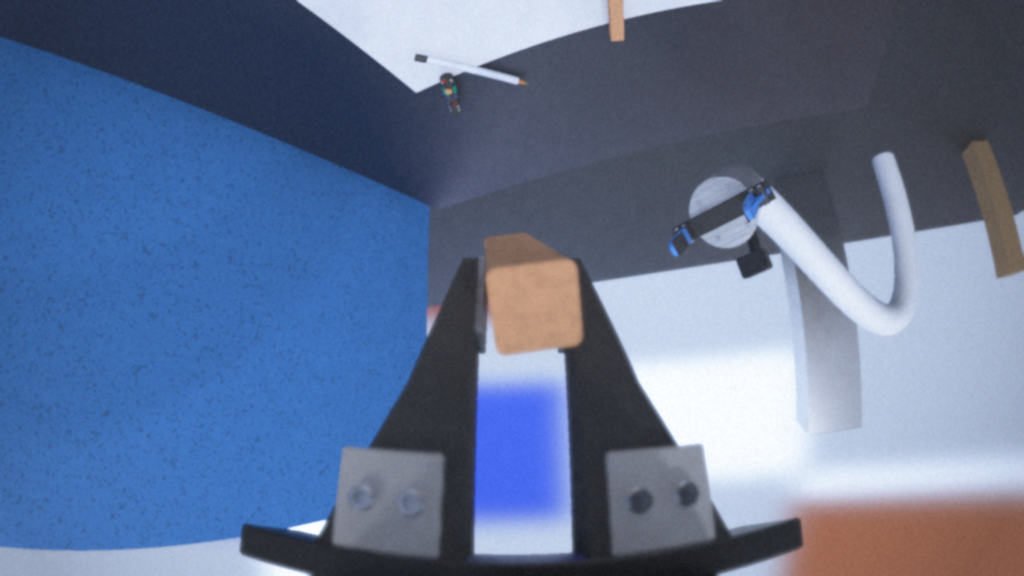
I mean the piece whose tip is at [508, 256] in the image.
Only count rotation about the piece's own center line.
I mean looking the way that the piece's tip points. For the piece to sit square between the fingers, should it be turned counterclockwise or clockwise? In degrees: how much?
clockwise, 7°

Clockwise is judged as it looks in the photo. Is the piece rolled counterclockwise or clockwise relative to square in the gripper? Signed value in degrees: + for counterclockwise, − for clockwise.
7

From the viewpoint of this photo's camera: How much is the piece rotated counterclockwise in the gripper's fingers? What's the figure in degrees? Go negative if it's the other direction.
7

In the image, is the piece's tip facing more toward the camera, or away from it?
away

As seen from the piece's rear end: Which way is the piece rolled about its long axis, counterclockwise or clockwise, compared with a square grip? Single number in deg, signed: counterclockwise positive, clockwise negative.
7
